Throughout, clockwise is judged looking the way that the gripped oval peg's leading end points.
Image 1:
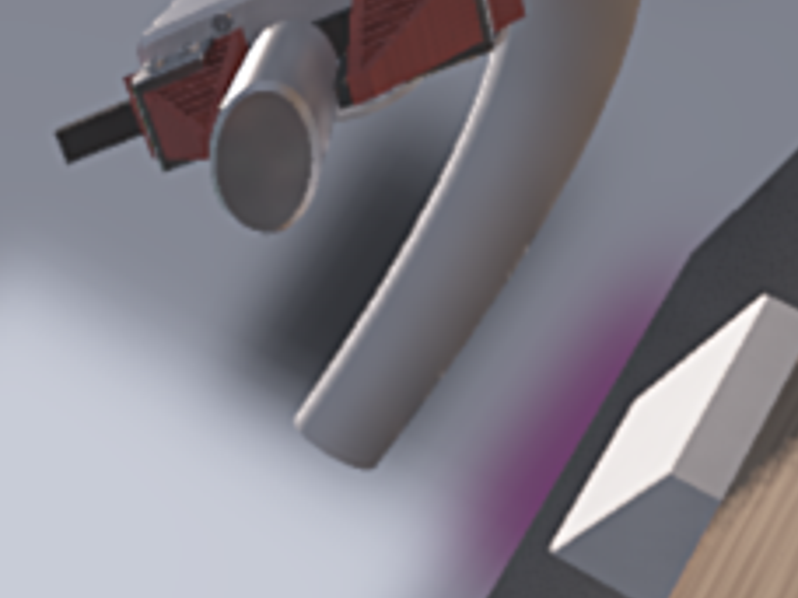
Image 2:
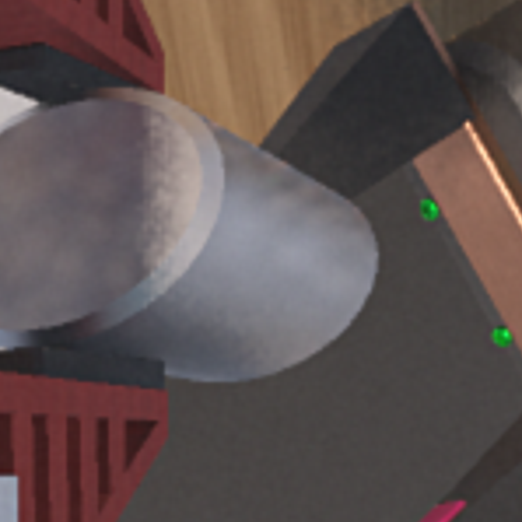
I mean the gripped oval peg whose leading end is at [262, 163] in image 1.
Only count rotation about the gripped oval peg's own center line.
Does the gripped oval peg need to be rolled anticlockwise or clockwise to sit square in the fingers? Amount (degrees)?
clockwise, 16 deg
